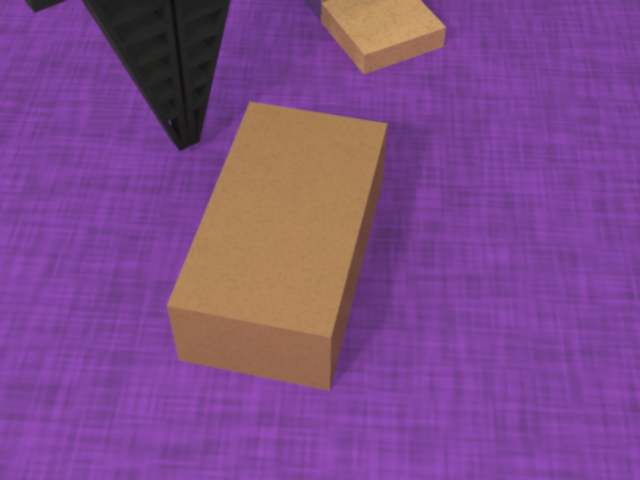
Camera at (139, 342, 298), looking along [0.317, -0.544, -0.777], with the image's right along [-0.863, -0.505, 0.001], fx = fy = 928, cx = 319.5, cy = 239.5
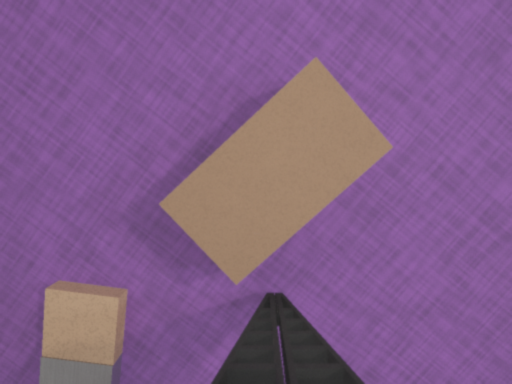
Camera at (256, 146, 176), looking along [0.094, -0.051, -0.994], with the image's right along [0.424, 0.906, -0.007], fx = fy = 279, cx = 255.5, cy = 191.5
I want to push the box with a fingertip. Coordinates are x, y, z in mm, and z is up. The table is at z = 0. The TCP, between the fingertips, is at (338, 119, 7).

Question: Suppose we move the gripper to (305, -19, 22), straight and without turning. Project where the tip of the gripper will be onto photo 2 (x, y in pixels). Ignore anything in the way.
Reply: (41, 355)

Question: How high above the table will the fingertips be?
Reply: 22 mm

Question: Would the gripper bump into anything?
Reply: No.
